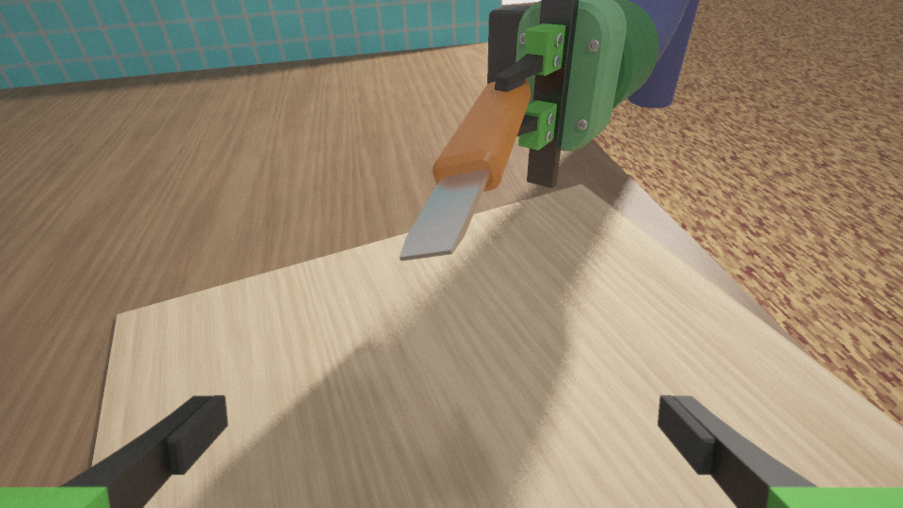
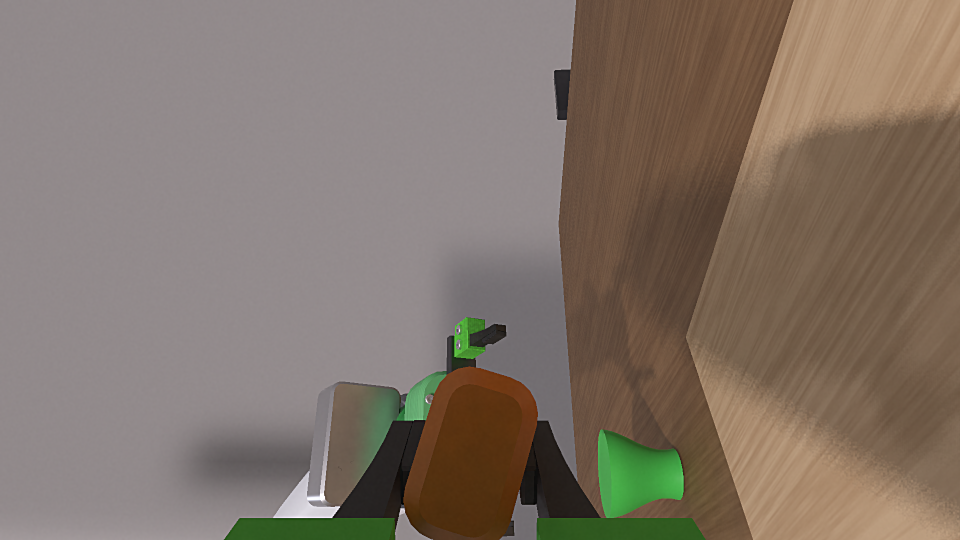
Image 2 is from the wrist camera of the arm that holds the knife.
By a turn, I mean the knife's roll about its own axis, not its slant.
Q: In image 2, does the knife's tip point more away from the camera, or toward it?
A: away

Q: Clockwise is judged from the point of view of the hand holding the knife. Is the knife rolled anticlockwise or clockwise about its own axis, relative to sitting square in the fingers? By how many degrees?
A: clockwise, 17 deg

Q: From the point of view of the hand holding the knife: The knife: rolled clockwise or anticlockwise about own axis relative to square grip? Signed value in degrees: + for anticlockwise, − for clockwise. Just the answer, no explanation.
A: -17

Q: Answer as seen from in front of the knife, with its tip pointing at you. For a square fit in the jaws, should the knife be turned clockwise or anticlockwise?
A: clockwise

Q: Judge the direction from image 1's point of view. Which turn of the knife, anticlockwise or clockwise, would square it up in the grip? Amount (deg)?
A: clockwise, 17 deg
